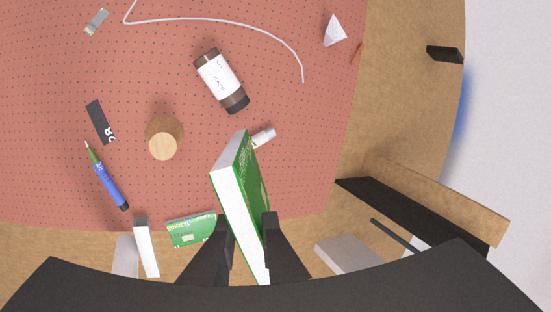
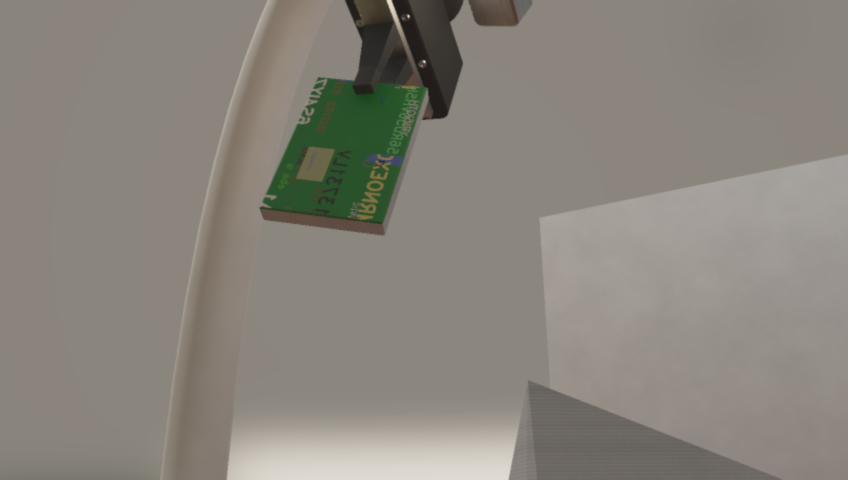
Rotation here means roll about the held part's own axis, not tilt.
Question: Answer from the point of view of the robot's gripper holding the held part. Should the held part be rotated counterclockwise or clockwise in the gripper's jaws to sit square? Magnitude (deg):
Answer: 12.7° clockwise

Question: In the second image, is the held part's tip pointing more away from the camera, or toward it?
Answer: toward

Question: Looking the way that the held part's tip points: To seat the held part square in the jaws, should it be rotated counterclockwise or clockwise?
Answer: clockwise

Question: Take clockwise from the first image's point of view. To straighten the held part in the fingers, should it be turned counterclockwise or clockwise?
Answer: clockwise

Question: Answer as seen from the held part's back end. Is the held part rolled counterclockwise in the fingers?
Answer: yes
